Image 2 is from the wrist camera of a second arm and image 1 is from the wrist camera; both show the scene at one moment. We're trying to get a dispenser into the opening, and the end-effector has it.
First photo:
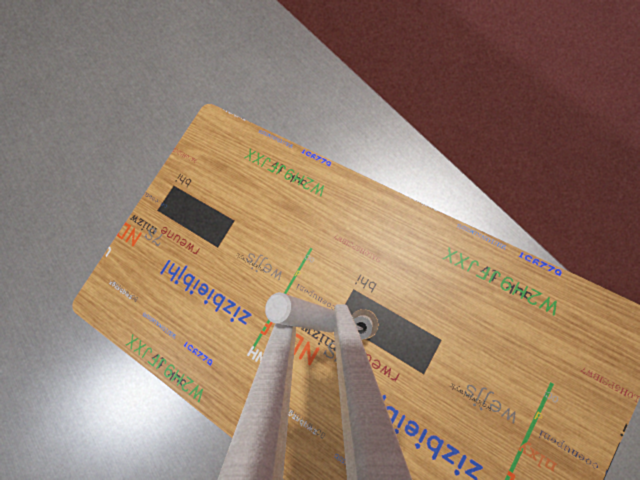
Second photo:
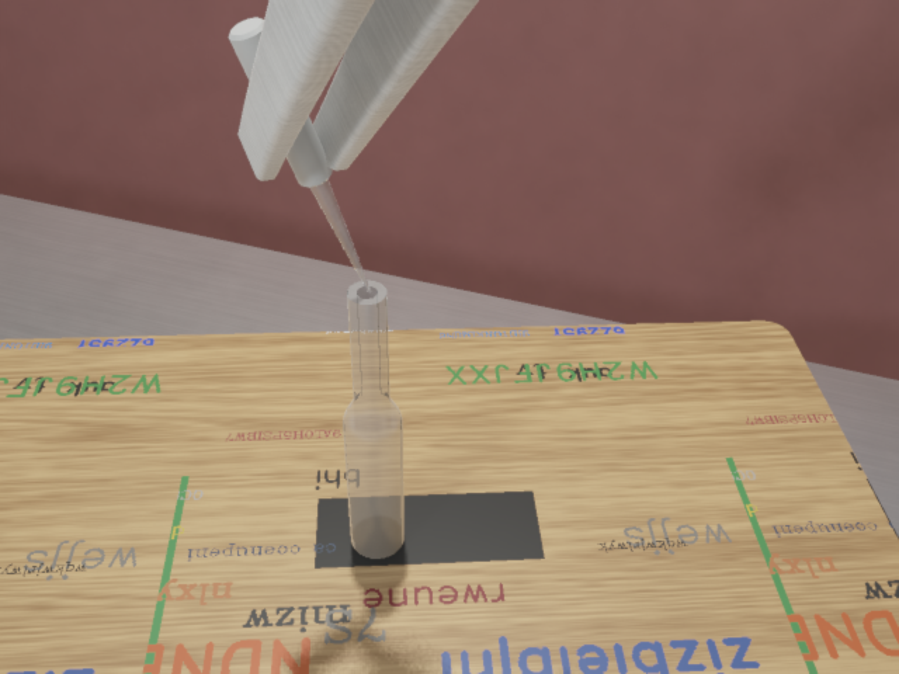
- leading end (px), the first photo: [362, 328]
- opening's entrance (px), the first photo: [361, 327]
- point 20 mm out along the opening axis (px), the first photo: [359, 329]
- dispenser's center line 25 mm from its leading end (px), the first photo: [347, 325]
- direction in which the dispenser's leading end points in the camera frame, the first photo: [0.44, 0.32, 0.84]
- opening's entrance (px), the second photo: [367, 292]
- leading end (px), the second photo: [369, 292]
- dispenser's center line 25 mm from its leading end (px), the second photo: [342, 234]
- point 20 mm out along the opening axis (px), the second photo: [365, 242]
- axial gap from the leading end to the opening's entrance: 0.3 mm
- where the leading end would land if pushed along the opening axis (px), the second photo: [369, 292]
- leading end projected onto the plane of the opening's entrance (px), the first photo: [362, 328]
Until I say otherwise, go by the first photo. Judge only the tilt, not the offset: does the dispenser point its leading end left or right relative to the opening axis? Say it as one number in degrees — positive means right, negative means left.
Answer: 16
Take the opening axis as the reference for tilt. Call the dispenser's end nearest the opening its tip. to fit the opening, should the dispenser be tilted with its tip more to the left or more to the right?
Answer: left
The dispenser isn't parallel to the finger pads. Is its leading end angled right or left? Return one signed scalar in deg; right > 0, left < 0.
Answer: 26
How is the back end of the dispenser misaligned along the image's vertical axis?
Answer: Tilted up
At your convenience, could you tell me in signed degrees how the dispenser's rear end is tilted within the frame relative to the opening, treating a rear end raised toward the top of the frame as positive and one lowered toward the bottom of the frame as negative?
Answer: +7°
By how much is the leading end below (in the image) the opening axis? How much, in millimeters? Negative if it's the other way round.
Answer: 0.6
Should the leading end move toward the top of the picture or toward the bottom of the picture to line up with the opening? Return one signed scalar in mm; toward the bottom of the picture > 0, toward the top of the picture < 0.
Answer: -0.6
